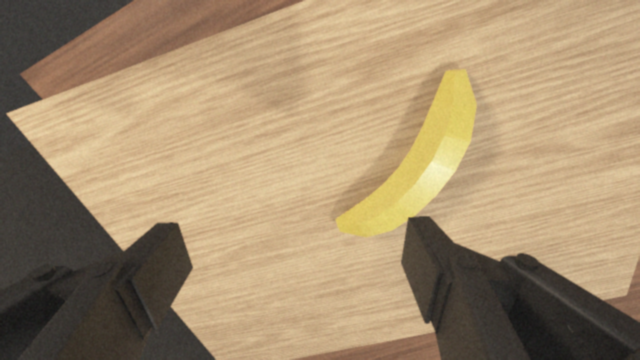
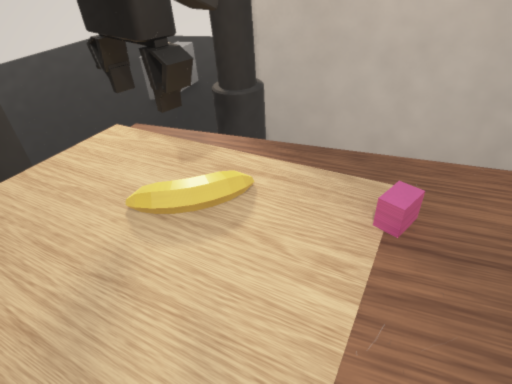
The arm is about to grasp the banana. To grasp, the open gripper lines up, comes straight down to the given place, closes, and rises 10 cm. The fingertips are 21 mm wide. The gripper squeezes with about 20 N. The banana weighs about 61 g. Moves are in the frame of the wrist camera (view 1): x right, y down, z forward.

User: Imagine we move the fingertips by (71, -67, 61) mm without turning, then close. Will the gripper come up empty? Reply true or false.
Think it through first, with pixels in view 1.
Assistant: Open fingertips: (358, 108) and (489, 104)
Their height above the table: 5 mm
Way in: clear.
The fingers overlap it by 21 mm from their tips.
Width at the pads: 29 mm
Once gripped, the pads press on it about 10° from head-on.
Weight: about 61 g
Center of mass: (411, 175), 46 mm horizontally from the middle of where it's gripped
The pads can hold that.
Answer: false
